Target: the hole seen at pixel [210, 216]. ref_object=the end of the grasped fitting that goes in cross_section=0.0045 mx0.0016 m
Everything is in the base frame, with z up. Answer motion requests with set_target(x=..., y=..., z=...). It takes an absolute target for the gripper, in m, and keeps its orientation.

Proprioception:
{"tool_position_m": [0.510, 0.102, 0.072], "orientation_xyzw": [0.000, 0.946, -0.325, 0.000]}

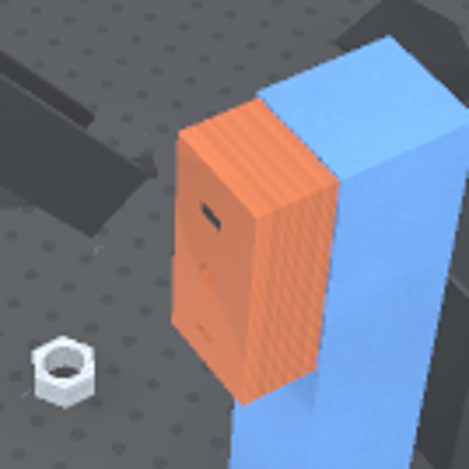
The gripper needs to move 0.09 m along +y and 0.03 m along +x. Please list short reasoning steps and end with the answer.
Now at [0.510, 0.102, 0.072]
Move by [0.030, 0.090, 0.000]
x: 0.510 + 0.030 = 0.540
y: 0.102 + 0.090 = 0.192
z: 0.072 + 0.000 = 0.072
Final answer: set_target(x=0.540, y=0.192, z=0.072)
